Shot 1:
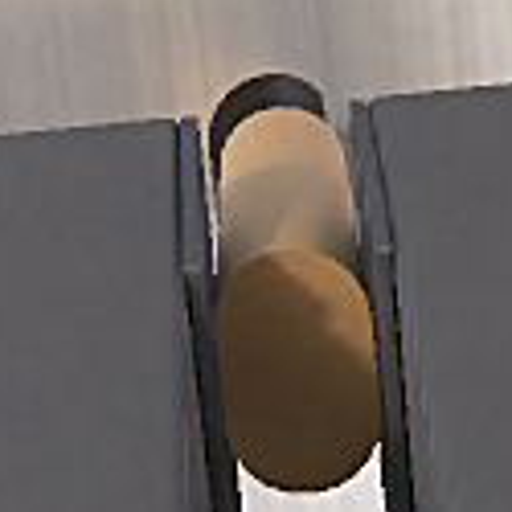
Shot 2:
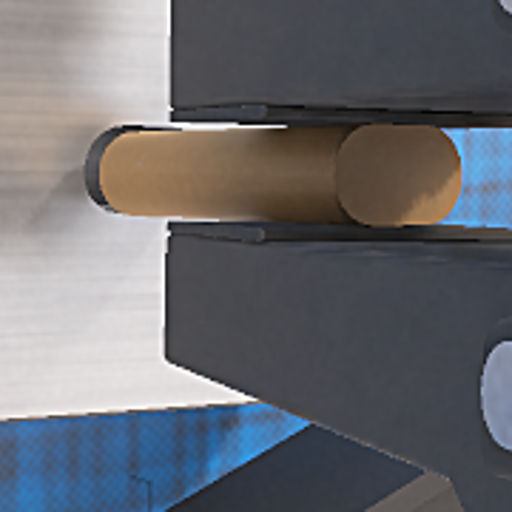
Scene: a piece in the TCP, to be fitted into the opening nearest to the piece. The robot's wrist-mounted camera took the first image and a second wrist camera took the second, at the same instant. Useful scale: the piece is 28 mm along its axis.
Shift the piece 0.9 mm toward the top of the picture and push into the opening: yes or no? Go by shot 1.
No. Swing the piece's tail end 7.1° to the right, pivoting on its leading end. Then make that move, and push it straight in.
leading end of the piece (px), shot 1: [287, 207]
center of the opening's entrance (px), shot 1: [277, 176]
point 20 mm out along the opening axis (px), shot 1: [339, 273]
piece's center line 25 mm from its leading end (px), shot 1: [296, 350]
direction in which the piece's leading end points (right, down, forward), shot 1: [-0.01, -0.22, 0.97]
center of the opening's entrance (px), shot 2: [144, 169]
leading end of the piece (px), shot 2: [158, 174]
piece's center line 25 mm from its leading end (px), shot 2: [367, 174]
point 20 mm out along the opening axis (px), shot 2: [298, 206]
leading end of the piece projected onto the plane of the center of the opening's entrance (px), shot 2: [135, 168]
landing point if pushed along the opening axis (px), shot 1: [278, 192]
